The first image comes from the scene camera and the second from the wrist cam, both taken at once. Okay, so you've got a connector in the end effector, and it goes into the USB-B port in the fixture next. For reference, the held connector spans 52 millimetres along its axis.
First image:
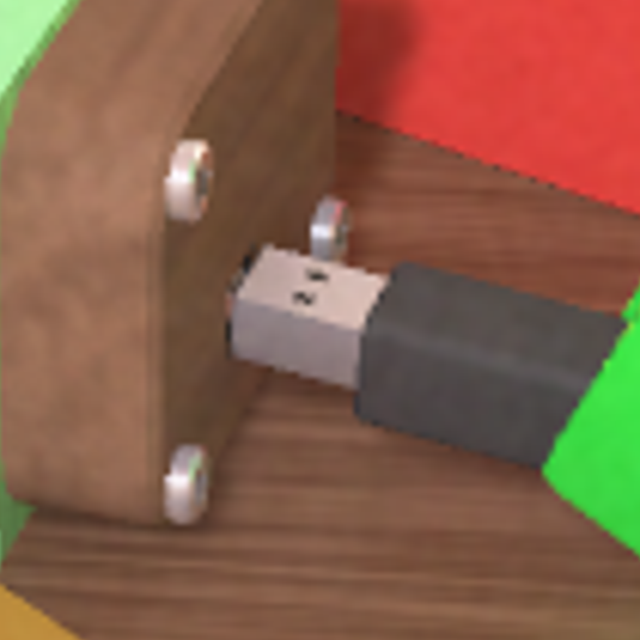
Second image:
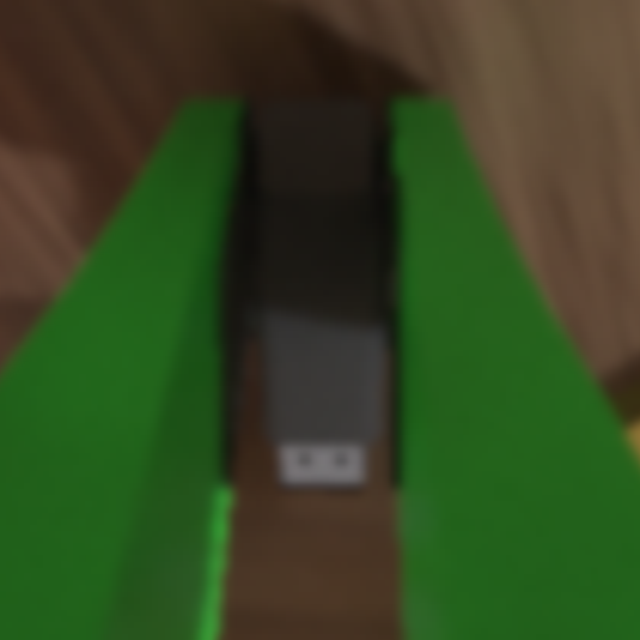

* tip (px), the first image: (245, 304)
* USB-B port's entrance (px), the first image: (240, 303)
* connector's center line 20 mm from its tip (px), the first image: (463, 362)
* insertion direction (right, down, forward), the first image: [-0.97, -0.19, 0.18]
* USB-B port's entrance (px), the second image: (324, 452)
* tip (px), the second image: (324, 450)
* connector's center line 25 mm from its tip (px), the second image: (320, 323)
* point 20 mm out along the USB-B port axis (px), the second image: (312, 368)
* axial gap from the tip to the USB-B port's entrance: 0.05 cm
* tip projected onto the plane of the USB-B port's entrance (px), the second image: (324, 452)
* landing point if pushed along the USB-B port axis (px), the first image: (240, 303)

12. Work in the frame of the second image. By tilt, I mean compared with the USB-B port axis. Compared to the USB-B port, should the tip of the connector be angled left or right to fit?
Right.

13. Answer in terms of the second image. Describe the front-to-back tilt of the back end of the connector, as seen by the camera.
Leaning away from the camera

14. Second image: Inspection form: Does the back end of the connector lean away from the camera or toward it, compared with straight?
The back end leans 3.9° away from the camera.

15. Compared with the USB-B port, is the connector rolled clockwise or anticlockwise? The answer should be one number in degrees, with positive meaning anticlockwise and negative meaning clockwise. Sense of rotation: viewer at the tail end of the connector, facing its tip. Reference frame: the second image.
4.6

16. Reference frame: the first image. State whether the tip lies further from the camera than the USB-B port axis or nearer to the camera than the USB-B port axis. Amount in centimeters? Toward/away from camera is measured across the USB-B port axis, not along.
0.00 cm

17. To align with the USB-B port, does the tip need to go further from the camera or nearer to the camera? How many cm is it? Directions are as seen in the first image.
0.00 cm

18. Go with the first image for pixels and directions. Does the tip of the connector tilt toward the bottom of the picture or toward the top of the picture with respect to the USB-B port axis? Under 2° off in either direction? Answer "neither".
up
